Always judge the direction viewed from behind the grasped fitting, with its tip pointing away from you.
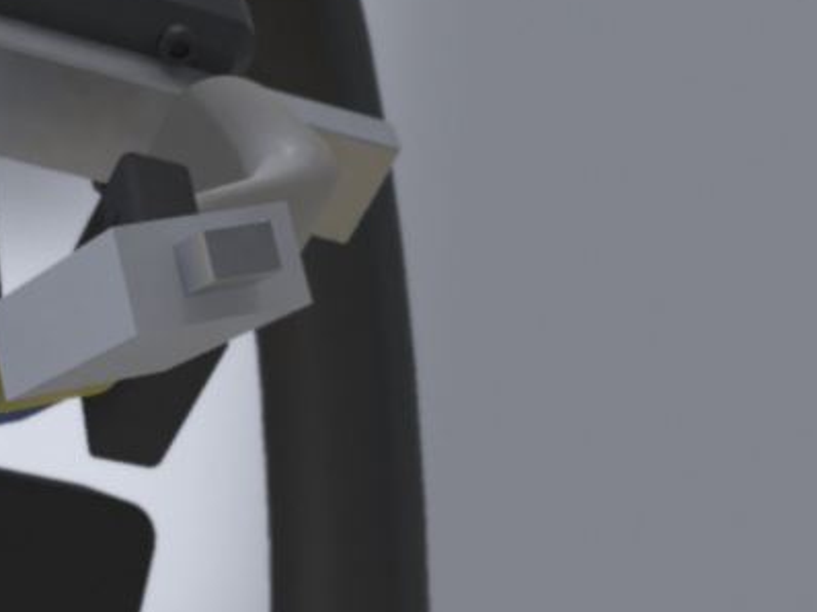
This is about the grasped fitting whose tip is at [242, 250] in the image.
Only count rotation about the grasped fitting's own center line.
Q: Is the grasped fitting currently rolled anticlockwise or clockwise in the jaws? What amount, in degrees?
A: clockwise, 21°
